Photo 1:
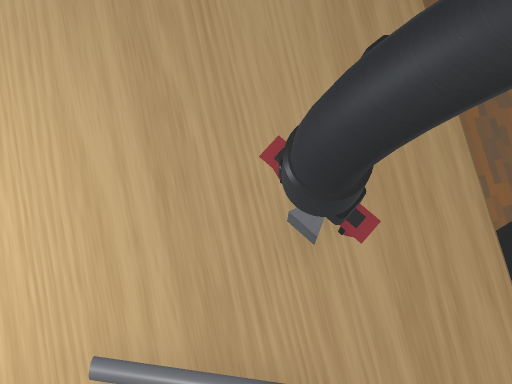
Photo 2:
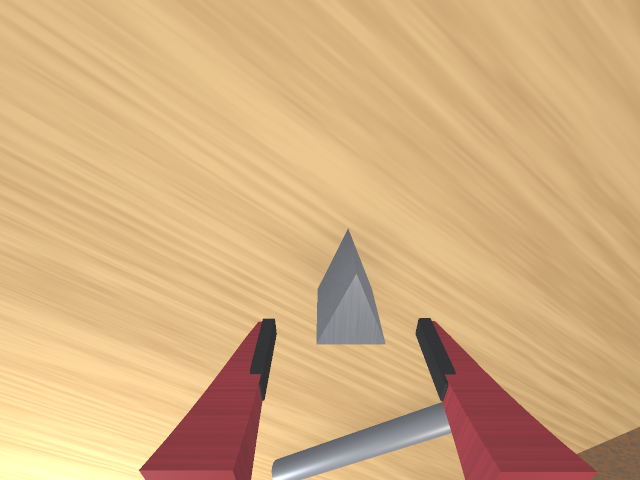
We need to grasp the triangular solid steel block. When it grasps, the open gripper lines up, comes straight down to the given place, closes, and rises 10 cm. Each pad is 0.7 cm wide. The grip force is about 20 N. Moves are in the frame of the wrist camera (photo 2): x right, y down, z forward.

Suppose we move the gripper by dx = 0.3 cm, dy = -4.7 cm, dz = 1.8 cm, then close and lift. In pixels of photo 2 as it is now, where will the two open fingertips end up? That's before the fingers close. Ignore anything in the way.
(288, 223) and (411, 222)

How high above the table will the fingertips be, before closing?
1.1 cm

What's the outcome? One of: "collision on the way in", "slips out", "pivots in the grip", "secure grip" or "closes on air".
closes on air

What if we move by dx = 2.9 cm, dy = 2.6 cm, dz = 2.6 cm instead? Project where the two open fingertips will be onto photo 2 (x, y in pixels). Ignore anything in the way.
(337, 359) and (454, 359)

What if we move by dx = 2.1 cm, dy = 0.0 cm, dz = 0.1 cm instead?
(324, 325) and (464, 325)

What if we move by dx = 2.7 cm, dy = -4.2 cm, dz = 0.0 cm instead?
(337, 231) and (477, 230)

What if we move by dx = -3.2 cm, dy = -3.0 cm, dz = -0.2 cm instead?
(201, 257) and (343, 257)

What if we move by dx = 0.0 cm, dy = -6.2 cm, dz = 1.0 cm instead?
(279, 189) and (409, 188)

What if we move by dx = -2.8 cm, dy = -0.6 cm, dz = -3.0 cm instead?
(178, 336) and (364, 335)
